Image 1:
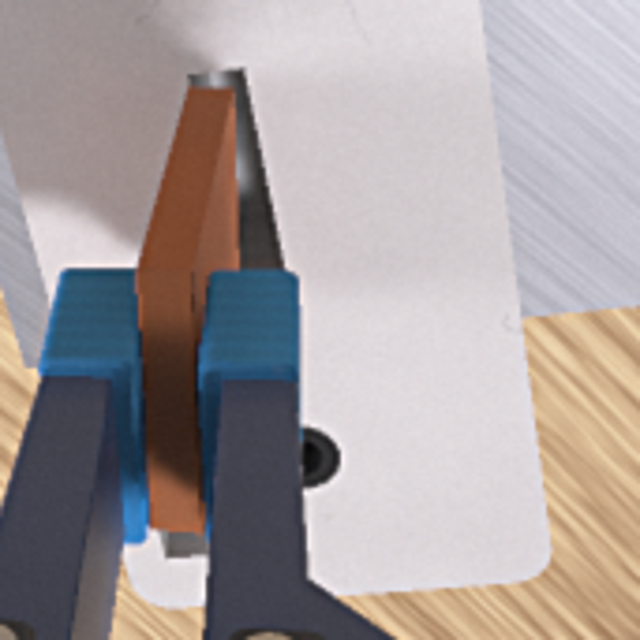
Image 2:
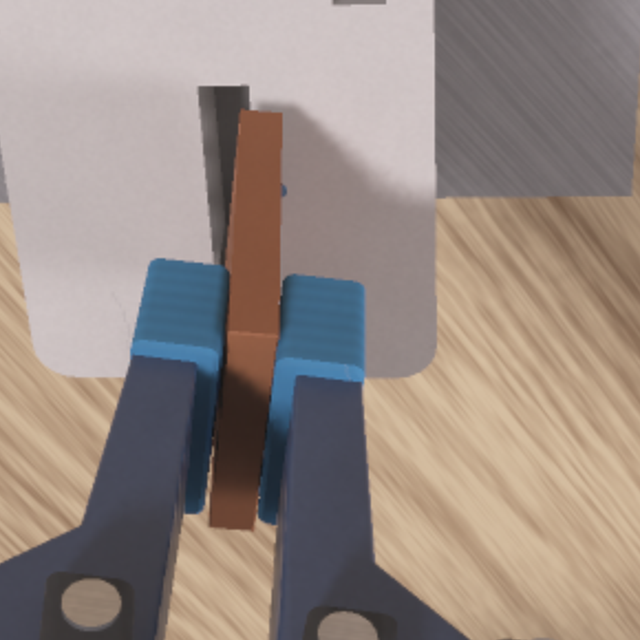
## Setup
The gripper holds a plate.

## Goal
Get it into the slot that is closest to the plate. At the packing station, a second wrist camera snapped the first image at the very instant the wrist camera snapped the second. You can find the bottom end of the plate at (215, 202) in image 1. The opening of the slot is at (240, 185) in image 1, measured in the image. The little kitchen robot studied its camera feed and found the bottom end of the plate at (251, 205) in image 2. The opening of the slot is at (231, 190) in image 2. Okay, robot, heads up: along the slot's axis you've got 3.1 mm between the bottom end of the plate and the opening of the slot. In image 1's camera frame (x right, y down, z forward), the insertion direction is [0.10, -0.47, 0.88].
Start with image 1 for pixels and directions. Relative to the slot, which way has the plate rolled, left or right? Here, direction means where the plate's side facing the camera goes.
right
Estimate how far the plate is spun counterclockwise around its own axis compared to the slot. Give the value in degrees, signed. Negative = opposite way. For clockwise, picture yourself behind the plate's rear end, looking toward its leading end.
-8.6
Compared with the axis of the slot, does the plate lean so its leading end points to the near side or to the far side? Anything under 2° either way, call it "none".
far side
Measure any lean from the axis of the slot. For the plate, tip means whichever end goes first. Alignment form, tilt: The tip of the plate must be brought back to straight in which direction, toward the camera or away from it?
The tip must be brought back 4.3° toward the camera.
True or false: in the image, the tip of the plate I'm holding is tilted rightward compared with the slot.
True
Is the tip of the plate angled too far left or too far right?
Too far right
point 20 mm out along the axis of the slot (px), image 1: (232, 294)
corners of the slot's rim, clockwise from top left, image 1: (187, 75), (244, 67), (290, 289), (236, 295)
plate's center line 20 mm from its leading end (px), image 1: (193, 301)
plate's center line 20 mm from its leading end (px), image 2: (246, 318)
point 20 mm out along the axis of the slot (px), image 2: (217, 288)
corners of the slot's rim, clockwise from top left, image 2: (197, 86), (248, 85), (263, 287), (215, 287)
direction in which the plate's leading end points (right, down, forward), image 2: [0.06, -0.54, 0.84]
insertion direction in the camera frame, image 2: [0.10, -0.47, 0.88]
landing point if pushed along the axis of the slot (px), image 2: (253, 191)
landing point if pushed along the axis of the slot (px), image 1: (216, 187)
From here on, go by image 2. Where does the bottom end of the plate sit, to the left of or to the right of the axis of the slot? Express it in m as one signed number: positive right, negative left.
0.0026
